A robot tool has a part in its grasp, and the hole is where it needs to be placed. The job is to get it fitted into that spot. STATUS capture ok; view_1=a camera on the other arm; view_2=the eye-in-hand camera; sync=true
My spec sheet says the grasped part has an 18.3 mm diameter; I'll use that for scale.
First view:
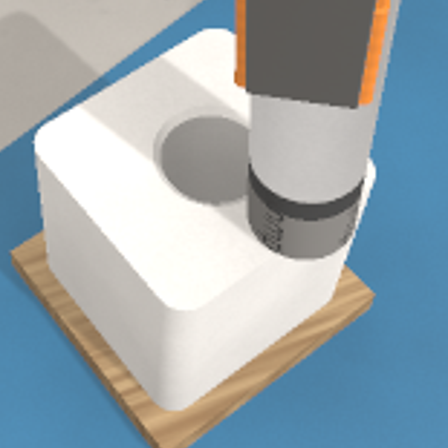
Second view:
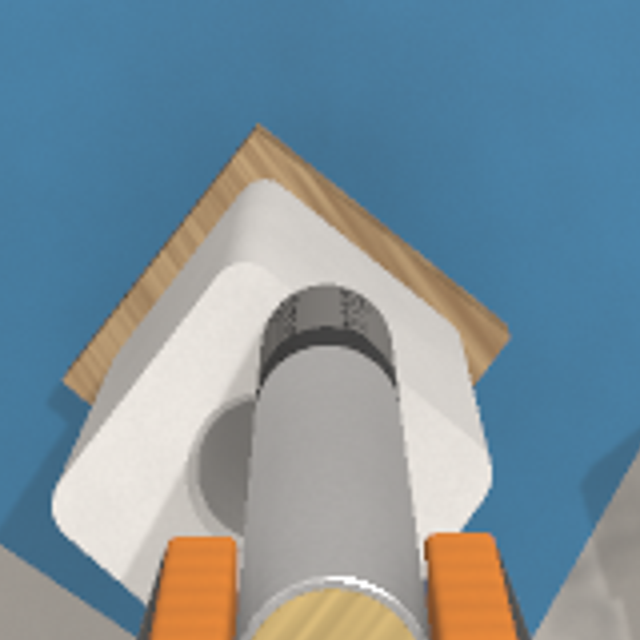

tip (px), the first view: (300, 213)
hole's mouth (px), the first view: (213, 153)
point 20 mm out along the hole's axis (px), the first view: (221, 87)
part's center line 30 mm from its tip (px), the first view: (312, 112)
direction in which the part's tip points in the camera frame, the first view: [0.13, 0.61, 0.78]
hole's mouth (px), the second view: (264, 474)
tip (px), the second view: (326, 349)
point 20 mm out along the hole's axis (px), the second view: (255, 551)
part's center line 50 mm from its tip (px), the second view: (331, 577)
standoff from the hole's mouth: 0.8 mm
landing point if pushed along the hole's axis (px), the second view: (326, 347)
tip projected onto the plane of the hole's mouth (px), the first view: (300, 215)

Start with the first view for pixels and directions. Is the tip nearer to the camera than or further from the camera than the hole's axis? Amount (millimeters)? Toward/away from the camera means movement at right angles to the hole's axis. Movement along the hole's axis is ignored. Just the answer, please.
nearer, 9.0 mm

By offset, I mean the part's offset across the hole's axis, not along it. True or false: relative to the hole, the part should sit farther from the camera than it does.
True

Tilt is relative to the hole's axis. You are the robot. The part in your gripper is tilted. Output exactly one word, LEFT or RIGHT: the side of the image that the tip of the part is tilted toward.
RIGHT

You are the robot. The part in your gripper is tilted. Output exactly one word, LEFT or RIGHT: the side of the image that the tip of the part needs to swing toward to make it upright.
LEFT

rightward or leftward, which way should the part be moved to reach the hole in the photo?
leftward
